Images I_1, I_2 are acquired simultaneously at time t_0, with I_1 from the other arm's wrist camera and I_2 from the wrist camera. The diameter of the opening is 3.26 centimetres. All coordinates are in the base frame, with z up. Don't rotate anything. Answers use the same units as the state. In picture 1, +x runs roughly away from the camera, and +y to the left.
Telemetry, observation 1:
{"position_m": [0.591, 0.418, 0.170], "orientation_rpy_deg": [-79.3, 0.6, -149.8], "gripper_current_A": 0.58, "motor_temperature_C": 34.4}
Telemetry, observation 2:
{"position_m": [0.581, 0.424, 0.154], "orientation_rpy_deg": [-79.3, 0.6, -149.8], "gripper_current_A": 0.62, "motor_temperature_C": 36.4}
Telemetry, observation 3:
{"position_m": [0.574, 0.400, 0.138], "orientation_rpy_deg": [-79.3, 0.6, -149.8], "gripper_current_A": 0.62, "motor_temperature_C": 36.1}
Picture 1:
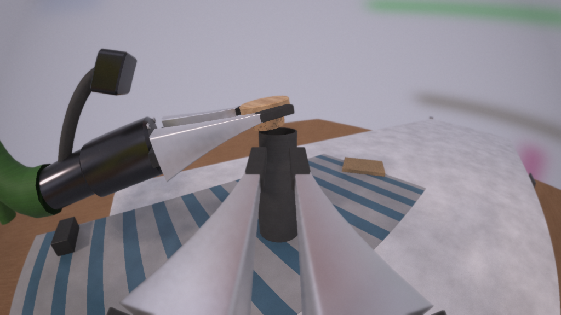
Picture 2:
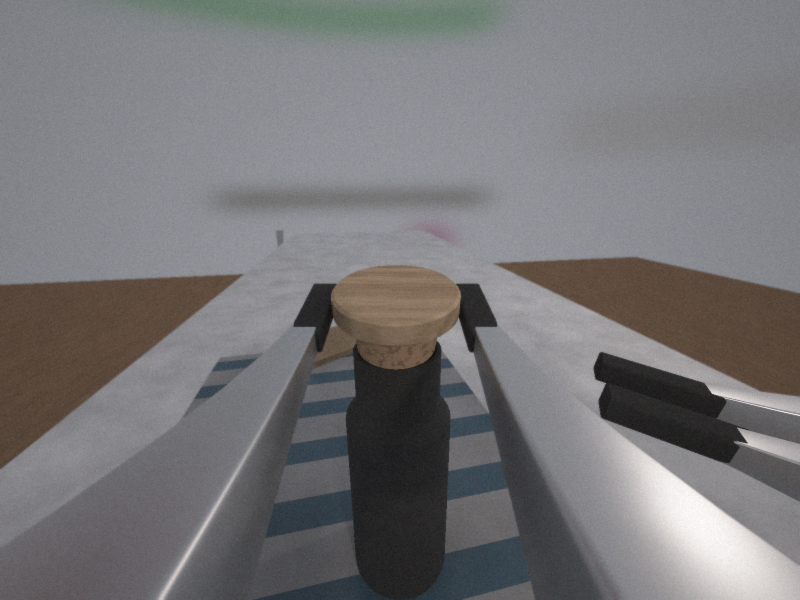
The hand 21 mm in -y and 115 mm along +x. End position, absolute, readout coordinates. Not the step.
[0.689, 0.379, 0.138]

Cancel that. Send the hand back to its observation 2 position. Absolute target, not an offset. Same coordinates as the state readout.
[0.581, 0.424, 0.154]
